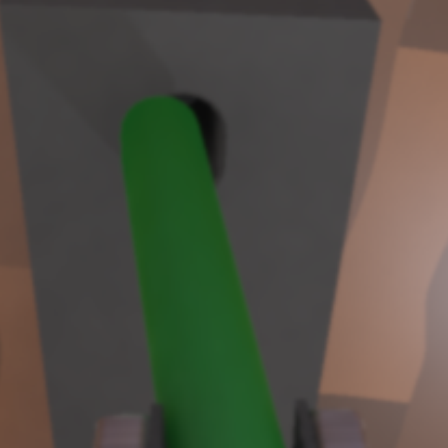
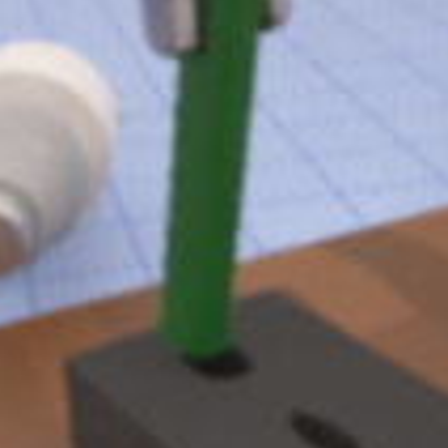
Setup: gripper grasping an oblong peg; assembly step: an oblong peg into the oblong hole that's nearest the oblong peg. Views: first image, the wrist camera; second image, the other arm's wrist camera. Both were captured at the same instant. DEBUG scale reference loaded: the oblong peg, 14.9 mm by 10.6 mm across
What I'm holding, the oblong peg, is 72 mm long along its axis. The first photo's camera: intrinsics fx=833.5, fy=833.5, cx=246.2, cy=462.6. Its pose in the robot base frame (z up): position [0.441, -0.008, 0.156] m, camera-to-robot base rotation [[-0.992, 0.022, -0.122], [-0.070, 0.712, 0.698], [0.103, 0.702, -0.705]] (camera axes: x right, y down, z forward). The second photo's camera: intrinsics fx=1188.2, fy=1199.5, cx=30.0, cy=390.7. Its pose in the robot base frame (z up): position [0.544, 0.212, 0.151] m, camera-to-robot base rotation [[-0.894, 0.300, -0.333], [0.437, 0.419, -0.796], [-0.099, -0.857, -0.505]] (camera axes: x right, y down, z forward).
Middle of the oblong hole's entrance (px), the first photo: [184, 149]
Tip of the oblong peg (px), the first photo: [159, 149]
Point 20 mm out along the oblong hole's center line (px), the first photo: [191, 218]
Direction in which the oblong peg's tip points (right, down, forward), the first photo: [-0.17, -0.75, 0.64]
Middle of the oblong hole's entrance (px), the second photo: [216, 359]
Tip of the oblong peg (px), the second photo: [192, 336]
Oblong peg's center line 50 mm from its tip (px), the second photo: [215, 73]
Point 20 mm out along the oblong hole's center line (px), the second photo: [214, 262]
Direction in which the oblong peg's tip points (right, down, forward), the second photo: [0.00, 0.84, 0.54]
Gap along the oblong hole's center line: 5 mm
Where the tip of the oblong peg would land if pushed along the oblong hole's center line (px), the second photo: [193, 359]
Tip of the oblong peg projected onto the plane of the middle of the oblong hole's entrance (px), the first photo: [158, 133]
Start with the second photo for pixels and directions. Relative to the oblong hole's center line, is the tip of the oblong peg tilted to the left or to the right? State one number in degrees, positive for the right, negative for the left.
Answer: -6
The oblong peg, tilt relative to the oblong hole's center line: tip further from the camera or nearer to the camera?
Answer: Further
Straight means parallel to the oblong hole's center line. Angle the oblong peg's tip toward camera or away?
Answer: toward
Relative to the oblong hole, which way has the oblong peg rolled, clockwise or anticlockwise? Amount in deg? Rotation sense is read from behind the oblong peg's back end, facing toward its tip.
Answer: Anticlockwise, 1 degree
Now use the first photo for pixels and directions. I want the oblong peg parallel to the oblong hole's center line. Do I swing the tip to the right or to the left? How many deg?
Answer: Right, 4 degrees
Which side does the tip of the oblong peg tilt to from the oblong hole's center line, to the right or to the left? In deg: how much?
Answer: Left, 4 degrees
